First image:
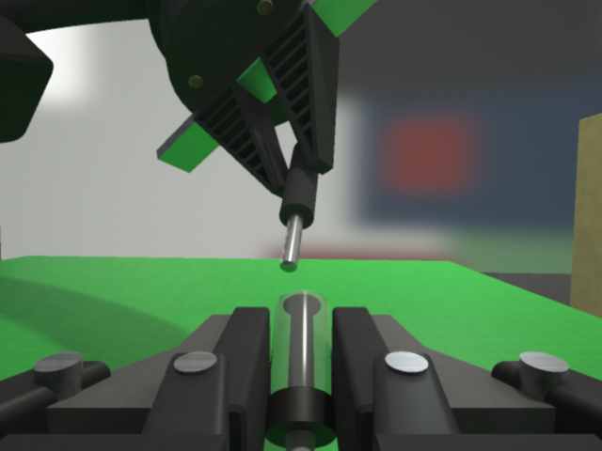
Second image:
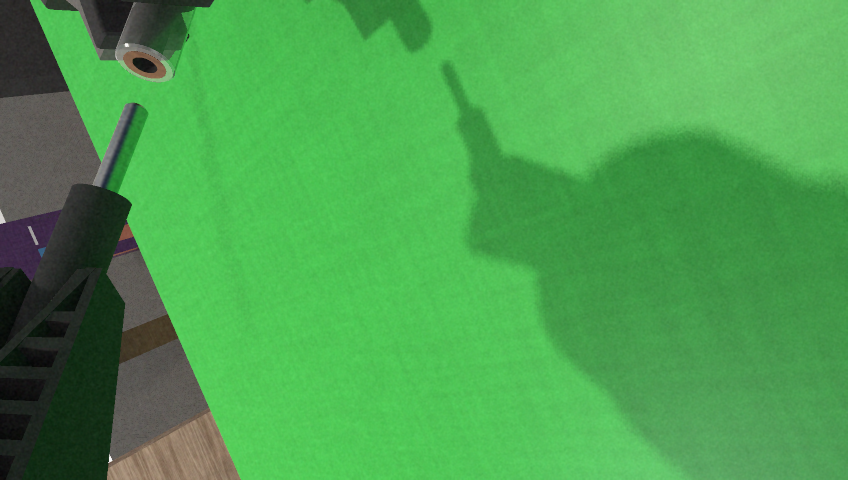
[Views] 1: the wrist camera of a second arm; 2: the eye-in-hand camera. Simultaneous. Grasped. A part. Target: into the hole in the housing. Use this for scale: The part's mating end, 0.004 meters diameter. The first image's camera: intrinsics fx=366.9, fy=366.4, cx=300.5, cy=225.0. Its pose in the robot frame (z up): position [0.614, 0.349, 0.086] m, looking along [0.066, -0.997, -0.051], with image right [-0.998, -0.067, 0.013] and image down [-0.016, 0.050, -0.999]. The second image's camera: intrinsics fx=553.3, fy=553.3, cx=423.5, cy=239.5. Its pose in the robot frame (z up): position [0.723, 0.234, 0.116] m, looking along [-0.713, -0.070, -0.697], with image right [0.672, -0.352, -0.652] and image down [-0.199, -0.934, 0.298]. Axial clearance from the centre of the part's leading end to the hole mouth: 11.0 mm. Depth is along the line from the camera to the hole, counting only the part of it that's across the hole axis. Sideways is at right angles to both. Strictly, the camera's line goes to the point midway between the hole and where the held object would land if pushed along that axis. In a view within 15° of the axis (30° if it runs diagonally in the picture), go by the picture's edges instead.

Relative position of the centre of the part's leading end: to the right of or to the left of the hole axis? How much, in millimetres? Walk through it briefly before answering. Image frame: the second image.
Tip at (137, 107), hole at (145, 65)
Gap along the axis ≈ 11.0 mm
Pushed straight in, it lands at (154, 59)
Its miss has a component of 7.0 px right
Scale that way ≈ 6.08 px/mm
Offset = 7.0 / 6.08 = 1.2 mm
Answer: 1.2 mm right
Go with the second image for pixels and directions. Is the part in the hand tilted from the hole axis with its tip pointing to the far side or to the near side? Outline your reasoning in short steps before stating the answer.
If it were straight, the part would be seen about 60° from end-on
It's seen about 64° from end-on
Its back end leans 64 - 60 = 4° to the far side, so its tip points to the near side
Answer: Near side
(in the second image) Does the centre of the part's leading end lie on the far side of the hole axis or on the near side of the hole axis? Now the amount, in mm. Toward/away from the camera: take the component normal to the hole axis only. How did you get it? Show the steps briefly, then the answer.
The second image: tip at (137, 107), hole at (145, 65)
The first image: tip at (288, 268), hole at (302, 306)
Let g be the gap along the axis, d the offset away from the second image's camera, and s the offset to the right in the second image
s ≈ 1.1 mm
In the second image it looks 7.4 mm out along the axis: 0.83 g + 0.56 d = 7.4
In the first image it looks -3.2 mm across the axis (right is positive): 0.99 d - 0.1 s = -3.2
Solving: g = 11.0 mm, d = -3.1 mm
Answer: 3.1 mm to the near side
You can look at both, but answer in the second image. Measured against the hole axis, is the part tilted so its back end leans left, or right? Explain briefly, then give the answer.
Tip at (137, 107)
30 mm back along its center line: (76, 263)
If it were straight, that would be at (84, 261)
The difference has a component of 7.1 px left
At about 7.24 px/mm, that's 7.1 / 7.24 = 1.0 mm
Its back end leans asin(1.0 / 30) = 2° that way, so its tip points right
Answer: Left
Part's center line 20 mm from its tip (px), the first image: (297, 212)
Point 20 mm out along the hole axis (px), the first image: (303, 239)
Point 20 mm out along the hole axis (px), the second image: (113, 154)
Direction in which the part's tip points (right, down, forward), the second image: [0.15, -0.92, 0.35]
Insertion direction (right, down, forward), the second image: [0.08, -0.91, 0.40]
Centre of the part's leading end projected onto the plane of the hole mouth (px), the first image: (286, 308)
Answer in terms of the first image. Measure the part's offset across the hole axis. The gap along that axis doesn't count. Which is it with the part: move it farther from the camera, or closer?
Move it closer to the camera, 0.9 mm.
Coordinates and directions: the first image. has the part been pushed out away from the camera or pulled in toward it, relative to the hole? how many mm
pushed out away from the camera, 0.9 mm
